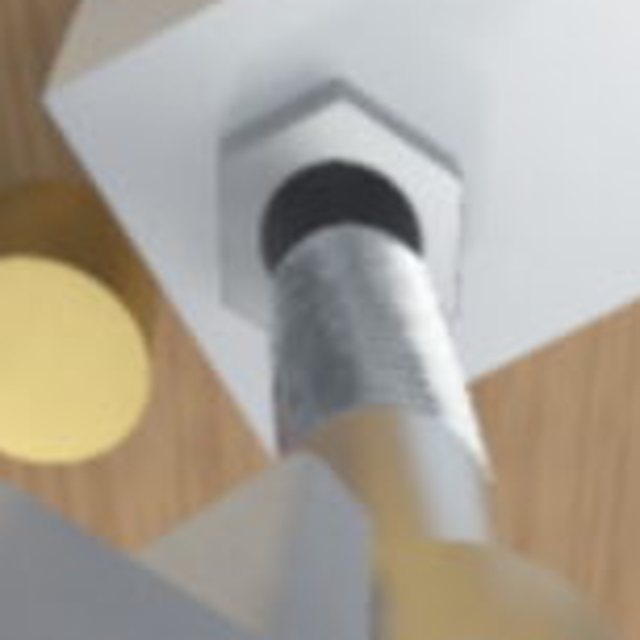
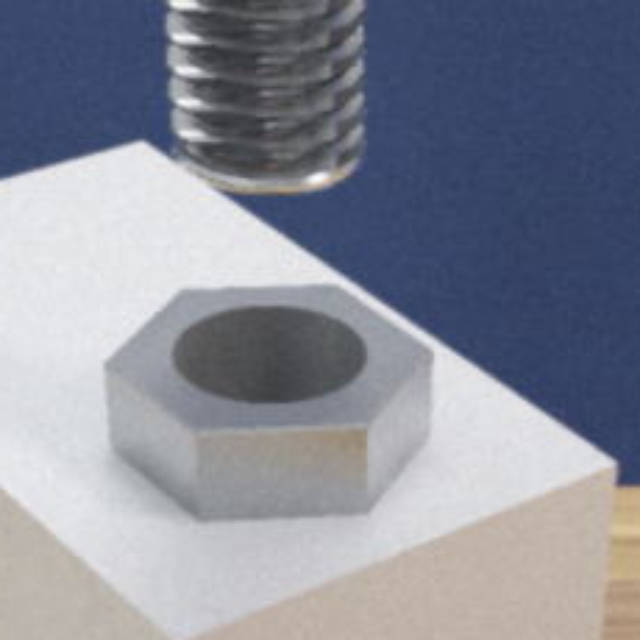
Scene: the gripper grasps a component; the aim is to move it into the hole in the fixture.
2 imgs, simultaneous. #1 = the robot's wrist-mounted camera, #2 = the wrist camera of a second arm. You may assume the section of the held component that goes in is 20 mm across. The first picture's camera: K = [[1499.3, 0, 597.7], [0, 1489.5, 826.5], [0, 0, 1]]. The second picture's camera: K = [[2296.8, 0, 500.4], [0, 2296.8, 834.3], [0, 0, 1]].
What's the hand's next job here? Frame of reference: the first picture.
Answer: It's lined up and straight, so slide it straight in.
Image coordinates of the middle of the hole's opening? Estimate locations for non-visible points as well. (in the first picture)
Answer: (342, 244)
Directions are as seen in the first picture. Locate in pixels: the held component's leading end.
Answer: (353, 309)
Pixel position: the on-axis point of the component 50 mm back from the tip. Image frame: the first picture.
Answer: (384, 496)
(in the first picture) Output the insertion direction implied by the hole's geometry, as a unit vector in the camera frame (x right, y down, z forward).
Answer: [-0.19, -0.62, 0.76]
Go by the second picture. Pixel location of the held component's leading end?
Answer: (269, 154)
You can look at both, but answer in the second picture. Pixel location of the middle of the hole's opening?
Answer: (270, 353)
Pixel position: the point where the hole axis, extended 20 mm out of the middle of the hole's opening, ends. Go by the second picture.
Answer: (265, 178)
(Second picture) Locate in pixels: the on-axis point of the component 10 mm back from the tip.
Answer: (266, 58)
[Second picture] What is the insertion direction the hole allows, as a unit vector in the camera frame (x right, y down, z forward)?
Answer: [-0.04, 0.75, 0.66]
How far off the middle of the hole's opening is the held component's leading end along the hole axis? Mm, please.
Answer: 22.6 mm
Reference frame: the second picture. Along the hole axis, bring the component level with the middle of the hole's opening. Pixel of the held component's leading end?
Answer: (273, 353)
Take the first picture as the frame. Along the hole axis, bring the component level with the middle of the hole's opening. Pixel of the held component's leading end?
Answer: (342, 247)
